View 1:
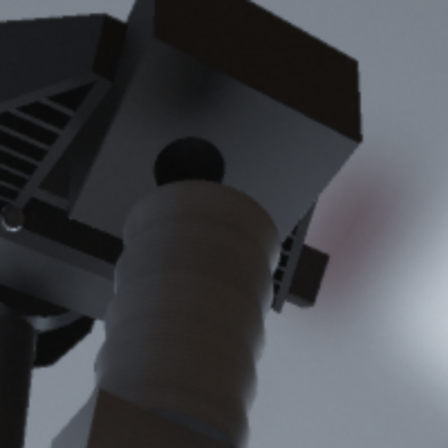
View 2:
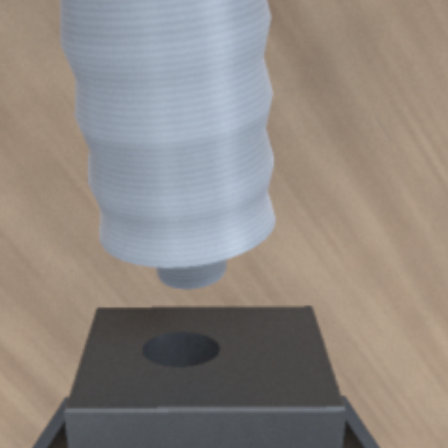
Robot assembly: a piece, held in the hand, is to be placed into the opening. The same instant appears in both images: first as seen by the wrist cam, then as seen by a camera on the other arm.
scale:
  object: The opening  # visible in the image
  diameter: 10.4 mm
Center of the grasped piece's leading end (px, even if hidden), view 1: [208, 207]
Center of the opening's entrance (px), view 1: [189, 170]
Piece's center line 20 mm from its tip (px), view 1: [184, 331]
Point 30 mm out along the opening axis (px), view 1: [183, 338]
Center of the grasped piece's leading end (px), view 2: [192, 272]
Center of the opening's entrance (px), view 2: [181, 348]
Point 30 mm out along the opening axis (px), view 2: [174, 99]
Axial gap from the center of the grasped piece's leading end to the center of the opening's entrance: 9.4 mm
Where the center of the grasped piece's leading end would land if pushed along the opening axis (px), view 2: [193, 338]
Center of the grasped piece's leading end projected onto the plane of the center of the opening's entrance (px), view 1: [209, 157]

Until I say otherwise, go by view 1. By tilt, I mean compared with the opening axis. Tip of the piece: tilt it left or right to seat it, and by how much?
Left by 8°

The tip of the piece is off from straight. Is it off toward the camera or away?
toward

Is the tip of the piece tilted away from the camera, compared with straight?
No

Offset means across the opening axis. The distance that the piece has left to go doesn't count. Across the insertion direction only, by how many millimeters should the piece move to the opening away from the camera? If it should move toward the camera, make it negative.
+2.0 mm

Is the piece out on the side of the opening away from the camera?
No

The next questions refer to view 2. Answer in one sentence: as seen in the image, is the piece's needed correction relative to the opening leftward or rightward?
Its needed correction is leftward.

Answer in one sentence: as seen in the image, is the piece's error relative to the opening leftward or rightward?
Its error is rightward.
